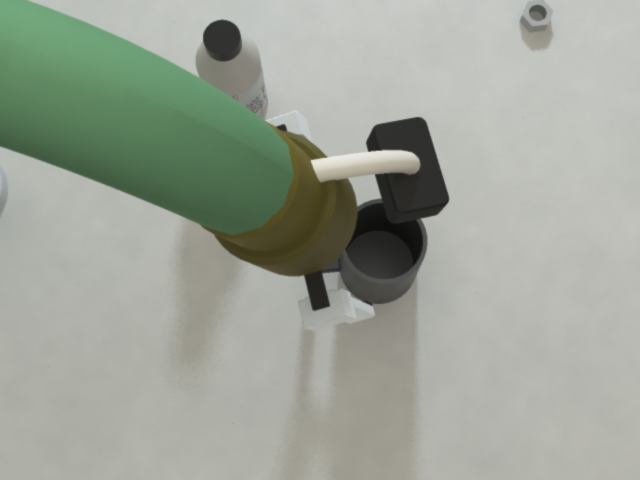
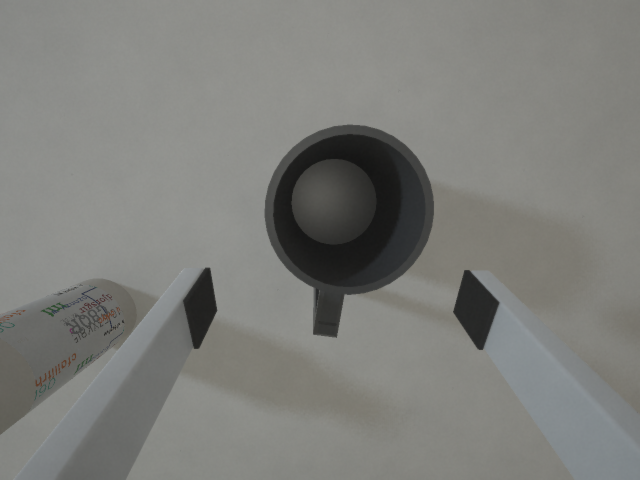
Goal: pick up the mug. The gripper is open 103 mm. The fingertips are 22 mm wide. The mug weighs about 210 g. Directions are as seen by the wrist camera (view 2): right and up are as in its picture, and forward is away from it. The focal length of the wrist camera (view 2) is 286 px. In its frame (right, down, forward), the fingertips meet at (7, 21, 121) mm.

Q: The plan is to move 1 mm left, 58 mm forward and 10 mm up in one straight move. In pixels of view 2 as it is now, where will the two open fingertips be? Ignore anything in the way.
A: (246, 256) and (411, 258)

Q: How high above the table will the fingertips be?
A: 42 mm

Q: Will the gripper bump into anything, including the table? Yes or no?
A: No

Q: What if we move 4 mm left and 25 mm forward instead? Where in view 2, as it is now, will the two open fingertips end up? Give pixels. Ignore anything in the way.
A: (223, 281) and (426, 282)
